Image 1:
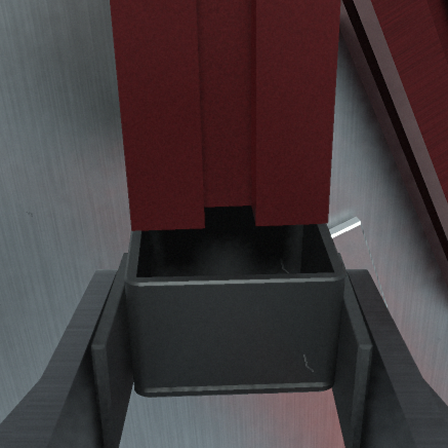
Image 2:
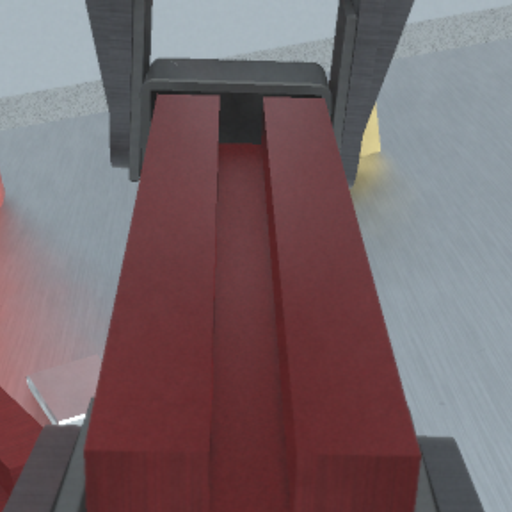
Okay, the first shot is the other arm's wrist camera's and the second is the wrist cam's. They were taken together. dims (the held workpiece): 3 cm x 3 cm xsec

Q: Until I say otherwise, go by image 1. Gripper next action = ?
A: Tilt the held workpiece's back end 2.4 degrees towards the camera, pivoting on its tip. Shift the held workpiece 0.9 mm right and 2.1 mm away from the camera. Then guide it straight in.
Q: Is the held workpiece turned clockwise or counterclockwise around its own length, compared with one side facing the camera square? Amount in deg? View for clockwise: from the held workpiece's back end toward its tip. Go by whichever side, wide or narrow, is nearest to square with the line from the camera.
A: counterclockwise, 2.4 degrees
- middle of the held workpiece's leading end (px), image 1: (225, 191)
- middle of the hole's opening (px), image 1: (230, 230)
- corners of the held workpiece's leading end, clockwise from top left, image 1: (142, 165), (300, 160), (328, 223), (131, 231)
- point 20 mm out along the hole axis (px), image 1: (231, 121)
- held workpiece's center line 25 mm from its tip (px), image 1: (222, 37)
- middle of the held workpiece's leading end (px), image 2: (239, 179)
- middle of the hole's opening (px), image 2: (234, 179)
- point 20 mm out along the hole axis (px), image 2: (232, 208)
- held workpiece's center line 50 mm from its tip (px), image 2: (241, 280)
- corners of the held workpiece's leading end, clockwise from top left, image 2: (157, 94), (324, 98), (315, 258), (159, 255)
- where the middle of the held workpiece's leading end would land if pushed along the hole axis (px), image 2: (239, 168)
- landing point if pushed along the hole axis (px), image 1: (225, 235)
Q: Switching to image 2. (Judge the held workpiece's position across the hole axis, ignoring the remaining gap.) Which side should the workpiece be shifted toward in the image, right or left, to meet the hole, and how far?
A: Left, 1.1 mm
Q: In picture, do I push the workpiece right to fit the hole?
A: No
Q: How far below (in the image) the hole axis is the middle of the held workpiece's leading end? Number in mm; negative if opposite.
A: -2.0
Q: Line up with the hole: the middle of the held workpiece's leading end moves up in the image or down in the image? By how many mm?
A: down, 2.0 mm
